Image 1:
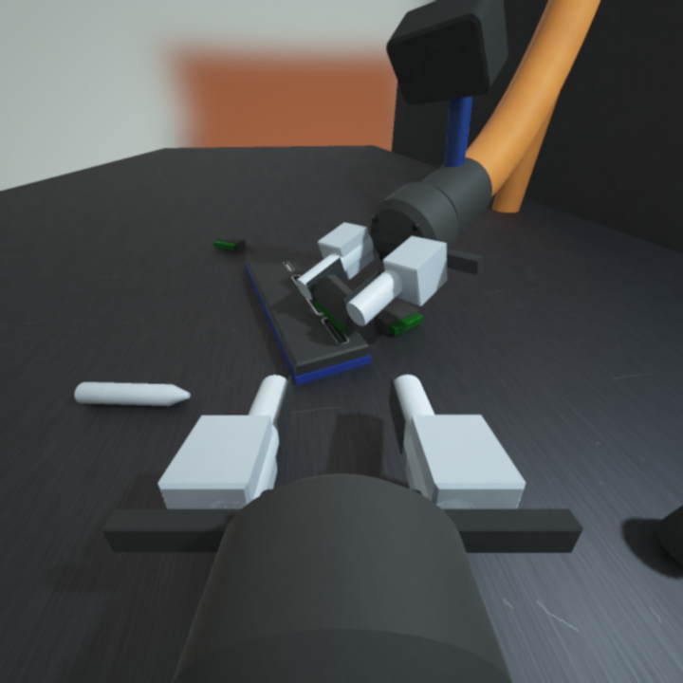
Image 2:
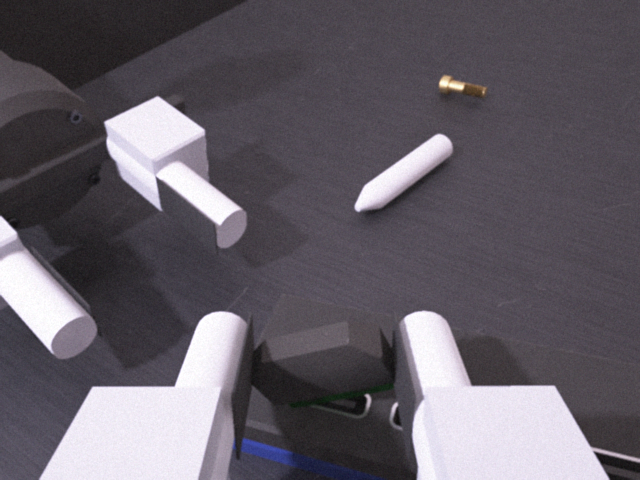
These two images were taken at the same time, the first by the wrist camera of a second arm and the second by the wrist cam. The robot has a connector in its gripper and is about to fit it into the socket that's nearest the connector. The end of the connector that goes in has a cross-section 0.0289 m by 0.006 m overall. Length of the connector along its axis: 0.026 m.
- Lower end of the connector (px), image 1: (329, 316)
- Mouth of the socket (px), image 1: (334, 330)
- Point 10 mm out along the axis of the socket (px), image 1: (334, 316)
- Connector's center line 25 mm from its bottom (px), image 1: (341, 285)
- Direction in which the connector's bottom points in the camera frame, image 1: [-0.29, 0.69, 0.66]
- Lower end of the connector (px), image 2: (341, 388)
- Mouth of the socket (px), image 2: (313, 393)
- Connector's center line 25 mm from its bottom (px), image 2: (305, 343)
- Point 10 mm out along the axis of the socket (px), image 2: (310, 371)
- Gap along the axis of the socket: 5 mm
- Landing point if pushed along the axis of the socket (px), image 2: (342, 400)
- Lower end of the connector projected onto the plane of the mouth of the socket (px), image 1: (330, 323)

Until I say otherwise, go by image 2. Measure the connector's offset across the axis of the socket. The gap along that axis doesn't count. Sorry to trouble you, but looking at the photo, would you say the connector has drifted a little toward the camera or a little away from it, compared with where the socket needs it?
toward

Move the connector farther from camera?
Yes

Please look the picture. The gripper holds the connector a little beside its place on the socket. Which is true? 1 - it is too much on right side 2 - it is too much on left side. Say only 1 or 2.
1

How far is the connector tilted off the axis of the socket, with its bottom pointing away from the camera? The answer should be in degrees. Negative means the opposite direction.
6

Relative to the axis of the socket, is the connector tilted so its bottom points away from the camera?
Yes

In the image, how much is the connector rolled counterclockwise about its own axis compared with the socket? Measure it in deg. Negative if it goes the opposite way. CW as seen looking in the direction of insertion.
19

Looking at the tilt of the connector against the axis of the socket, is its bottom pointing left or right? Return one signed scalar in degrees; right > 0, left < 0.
17
